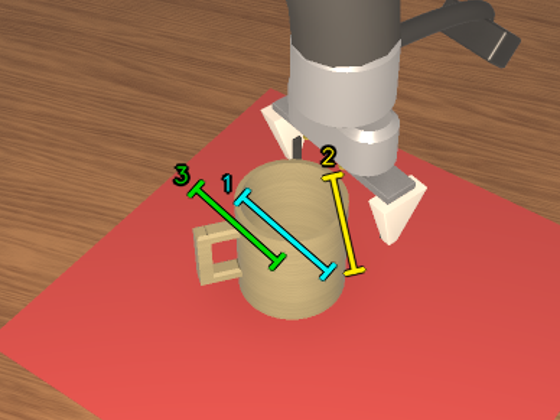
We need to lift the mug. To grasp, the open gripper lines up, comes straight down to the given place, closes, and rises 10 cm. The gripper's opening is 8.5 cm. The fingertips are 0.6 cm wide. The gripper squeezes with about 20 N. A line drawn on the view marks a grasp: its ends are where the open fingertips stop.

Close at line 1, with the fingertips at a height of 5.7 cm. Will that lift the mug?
Yes.
